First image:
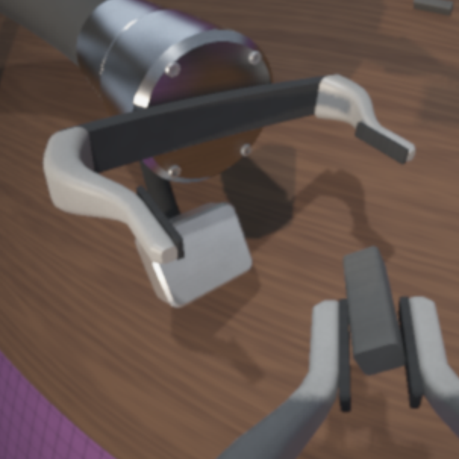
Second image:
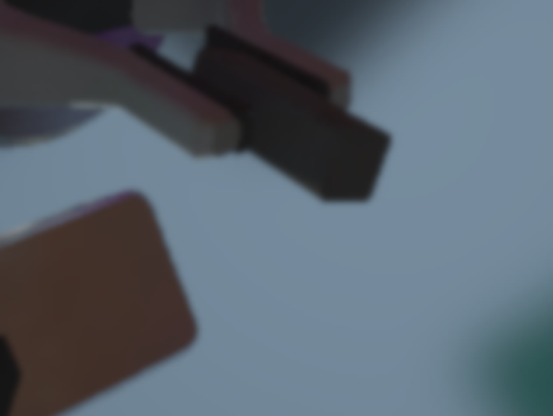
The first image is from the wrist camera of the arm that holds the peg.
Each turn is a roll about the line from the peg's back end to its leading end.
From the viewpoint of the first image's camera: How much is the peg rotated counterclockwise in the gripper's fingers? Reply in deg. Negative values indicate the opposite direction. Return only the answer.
18.6

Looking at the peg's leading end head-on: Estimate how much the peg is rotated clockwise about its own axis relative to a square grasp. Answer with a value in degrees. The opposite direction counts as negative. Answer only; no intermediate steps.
18.6

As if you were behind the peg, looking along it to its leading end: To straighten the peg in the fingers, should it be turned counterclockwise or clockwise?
clockwise

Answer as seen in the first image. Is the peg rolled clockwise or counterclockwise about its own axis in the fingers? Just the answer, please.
counterclockwise
